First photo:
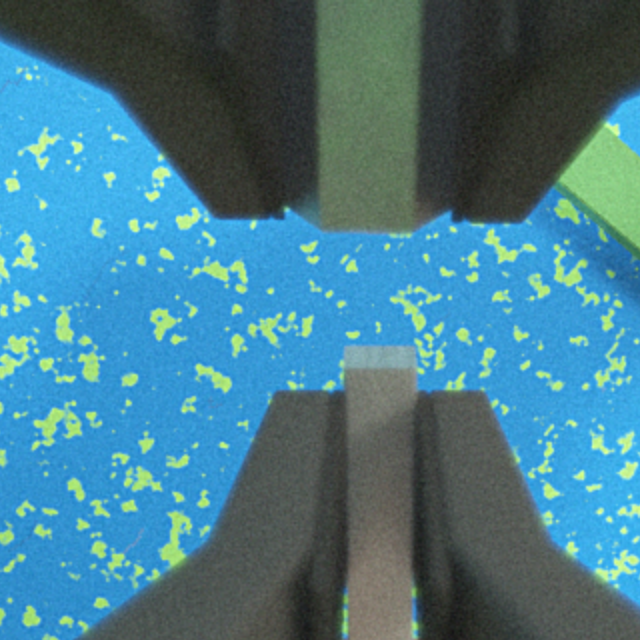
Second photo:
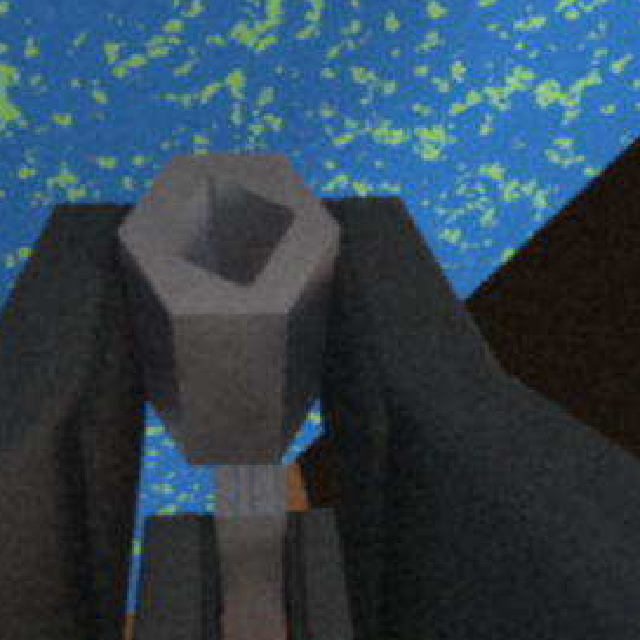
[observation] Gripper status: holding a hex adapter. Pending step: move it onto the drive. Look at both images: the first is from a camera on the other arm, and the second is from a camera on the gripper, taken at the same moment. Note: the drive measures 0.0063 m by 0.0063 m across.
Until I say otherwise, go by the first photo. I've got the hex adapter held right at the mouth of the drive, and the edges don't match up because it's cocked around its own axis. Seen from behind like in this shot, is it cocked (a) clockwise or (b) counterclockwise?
a
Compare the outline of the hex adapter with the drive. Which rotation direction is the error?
Clockwise
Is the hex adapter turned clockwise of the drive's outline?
Yes.
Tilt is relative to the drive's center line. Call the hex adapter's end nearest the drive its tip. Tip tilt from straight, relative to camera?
7.6° away from the camera.
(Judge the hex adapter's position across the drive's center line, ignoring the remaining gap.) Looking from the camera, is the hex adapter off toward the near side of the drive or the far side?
Far side
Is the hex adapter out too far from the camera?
Yes
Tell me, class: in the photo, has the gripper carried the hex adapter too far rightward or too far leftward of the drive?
It has carried it too far leftward.
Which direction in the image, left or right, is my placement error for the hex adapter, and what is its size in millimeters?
Left, 1.0 mm
